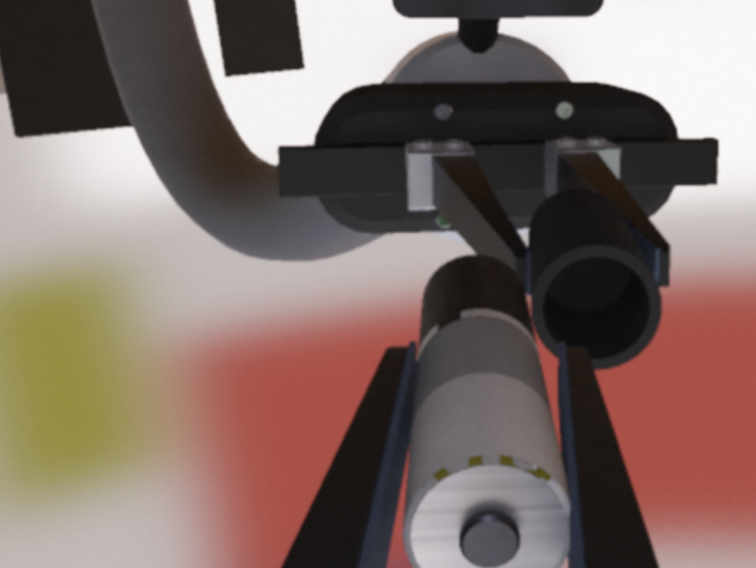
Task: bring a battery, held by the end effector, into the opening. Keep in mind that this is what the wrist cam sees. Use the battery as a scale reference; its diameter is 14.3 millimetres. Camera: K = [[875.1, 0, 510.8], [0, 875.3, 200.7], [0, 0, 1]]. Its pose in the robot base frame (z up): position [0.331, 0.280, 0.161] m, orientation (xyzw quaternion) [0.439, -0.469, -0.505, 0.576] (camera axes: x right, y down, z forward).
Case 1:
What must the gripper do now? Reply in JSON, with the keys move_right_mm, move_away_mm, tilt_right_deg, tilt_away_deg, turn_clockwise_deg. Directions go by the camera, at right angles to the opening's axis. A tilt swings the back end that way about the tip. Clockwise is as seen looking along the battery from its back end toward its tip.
{"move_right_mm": 16.7, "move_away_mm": 2.1, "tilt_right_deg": -4, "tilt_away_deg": -4, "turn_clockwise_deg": 0}
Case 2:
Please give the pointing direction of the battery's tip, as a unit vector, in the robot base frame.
[-0.99, 0.01, -0.10]
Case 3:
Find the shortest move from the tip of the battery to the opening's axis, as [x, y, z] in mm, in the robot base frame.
[0.9, -16.6, 2.7]
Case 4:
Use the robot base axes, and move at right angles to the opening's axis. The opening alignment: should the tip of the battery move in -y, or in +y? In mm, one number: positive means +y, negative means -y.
-16.6
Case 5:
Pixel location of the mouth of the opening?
(596, 308)
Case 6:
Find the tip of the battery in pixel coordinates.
(474, 302)
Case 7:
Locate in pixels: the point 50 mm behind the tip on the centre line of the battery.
(489, 534)
